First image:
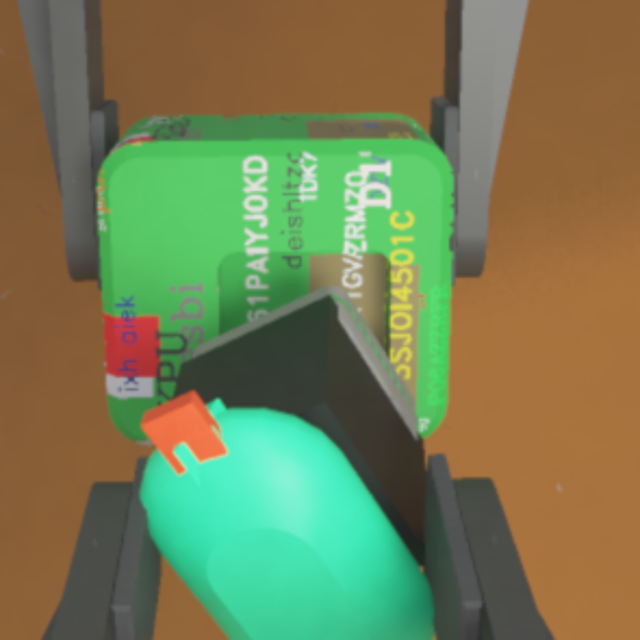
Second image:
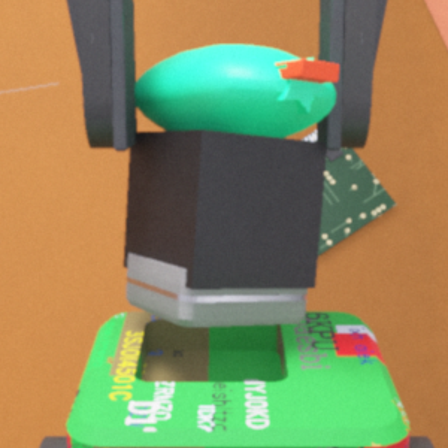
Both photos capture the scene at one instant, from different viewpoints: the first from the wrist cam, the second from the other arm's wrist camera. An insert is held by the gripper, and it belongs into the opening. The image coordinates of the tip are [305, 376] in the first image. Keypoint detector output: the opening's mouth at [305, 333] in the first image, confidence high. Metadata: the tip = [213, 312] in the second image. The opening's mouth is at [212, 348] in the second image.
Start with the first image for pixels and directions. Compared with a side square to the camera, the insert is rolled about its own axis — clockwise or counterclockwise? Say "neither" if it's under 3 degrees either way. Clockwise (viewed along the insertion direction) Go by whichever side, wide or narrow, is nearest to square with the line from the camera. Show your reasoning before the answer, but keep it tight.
Across its tip, its midline runs from [235, 407] to [377, 344]
Square to the camera, that would run from [224, 370] to [387, 382]
So it's rolled about 33° counterclockwise
Final answer: counterclockwise

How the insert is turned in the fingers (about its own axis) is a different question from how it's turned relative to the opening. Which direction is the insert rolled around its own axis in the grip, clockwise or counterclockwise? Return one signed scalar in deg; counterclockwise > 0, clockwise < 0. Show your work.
Across its tip, its midline runs from [235, 407] to [377, 344]
Square in the fingers, that would run from [224, 374] to [387, 379]
So it's rolled about 30° counterclockwise
Final answer: 30

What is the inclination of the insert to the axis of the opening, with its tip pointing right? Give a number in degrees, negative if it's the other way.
5

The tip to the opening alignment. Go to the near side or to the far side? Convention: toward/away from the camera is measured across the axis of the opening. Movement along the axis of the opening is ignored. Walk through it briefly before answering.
The first image: tip at [305, 376], opening at [305, 333]
The second image: tip at [213, 312], opening at [212, 348]
Let g be the gap along the axis, d the offset away from the first image's camera, and s the offset to the right in the first image
s ≈ -0.5 mm
In the first image it looks 6.5 mm out along the axis: 0.32 g + 0.95 d = 6.5
In the second image it looks 6.6 mm out along the axis: 0.9 g + 0.43 d - 0.02 s = 6.6
Solving: g = 4.8 mm, d = 5.2 mm
Final answer: near side

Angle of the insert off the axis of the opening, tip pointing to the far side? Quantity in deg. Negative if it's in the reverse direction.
-13

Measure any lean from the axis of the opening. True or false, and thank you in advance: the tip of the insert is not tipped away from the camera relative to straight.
True

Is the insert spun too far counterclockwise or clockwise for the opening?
Counterclockwise

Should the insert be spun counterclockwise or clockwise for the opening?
Clockwise
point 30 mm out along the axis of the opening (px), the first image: [311, 408]
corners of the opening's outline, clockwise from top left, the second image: [146, 319], [279, 319], [289, 382], [132, 382]
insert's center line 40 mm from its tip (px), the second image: [228, 94]
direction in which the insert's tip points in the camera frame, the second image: [-0.07, 0.99, 0.13]
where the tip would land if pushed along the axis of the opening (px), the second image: [213, 336]
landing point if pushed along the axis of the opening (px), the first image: [304, 365]

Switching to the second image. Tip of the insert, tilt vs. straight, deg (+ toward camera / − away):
14°

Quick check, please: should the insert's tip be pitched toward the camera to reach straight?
No
